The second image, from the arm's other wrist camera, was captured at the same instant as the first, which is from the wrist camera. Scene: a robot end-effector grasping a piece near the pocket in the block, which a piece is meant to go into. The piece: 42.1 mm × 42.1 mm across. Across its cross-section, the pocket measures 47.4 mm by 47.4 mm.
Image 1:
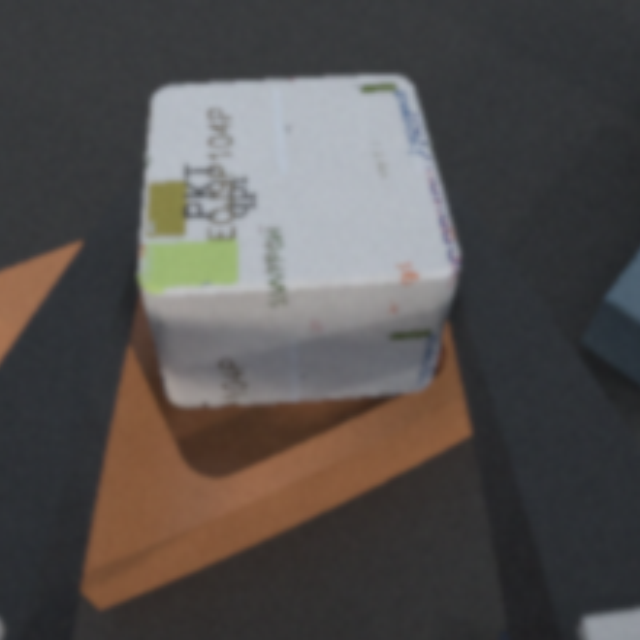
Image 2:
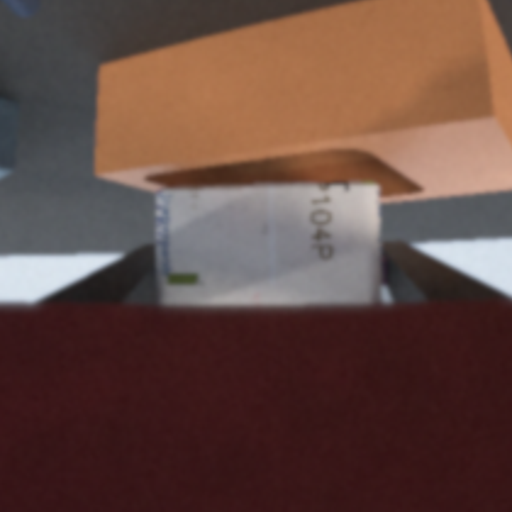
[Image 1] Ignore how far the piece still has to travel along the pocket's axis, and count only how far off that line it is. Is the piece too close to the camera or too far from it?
Too far

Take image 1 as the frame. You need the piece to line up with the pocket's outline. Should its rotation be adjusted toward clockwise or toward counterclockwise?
It should be adjusted toward counterclockwise.

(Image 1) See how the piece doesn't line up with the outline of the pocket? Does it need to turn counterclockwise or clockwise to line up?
counterclockwise

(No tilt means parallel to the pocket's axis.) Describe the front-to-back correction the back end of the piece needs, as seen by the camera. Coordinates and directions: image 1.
Leaning toward the camera

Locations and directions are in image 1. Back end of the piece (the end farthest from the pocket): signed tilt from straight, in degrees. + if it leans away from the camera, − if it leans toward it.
4°

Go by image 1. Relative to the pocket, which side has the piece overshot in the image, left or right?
Right

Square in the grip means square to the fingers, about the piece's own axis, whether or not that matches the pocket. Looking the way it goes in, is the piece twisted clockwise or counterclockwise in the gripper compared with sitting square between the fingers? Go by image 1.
It's twisted counterclockwise in the gripper.

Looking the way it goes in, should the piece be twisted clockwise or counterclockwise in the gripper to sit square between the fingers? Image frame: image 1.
It should be twisted clockwise in the gripper.

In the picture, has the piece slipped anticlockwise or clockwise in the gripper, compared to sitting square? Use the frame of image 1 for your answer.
anticlockwise
